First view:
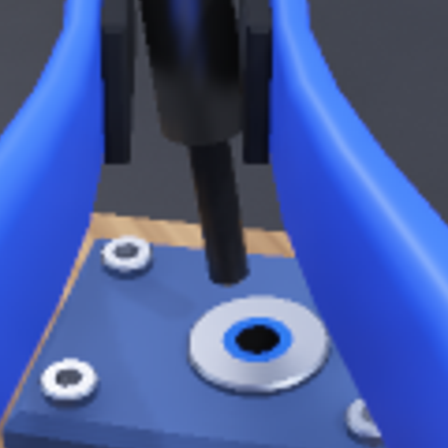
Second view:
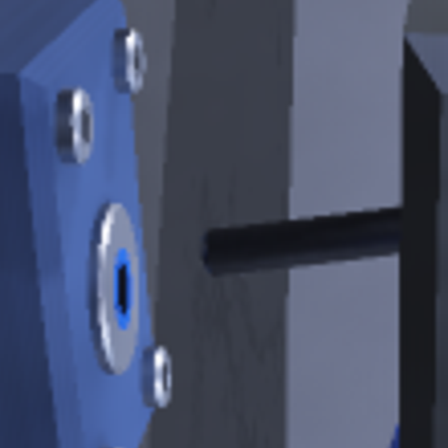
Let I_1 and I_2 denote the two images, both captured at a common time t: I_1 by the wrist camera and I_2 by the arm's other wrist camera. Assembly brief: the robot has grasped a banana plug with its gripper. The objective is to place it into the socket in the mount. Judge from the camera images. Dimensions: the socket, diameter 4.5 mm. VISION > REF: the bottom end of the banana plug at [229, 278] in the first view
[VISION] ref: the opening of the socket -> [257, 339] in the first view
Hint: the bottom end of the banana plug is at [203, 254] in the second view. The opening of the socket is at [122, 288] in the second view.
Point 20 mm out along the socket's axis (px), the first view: [250, 180]
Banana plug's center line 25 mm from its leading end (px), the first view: [195, 56]
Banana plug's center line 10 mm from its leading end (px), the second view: [323, 240]
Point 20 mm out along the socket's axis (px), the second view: [362, 287]
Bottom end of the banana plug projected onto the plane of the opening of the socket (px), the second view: [122, 254]
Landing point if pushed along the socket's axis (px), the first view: [233, 330]

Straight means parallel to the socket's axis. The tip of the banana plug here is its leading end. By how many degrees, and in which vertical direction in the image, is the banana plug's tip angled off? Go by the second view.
6° down

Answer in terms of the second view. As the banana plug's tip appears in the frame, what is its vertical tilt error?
Tip tilted down

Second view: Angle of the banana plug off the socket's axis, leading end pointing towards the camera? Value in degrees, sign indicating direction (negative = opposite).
1

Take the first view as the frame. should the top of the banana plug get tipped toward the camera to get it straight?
yes
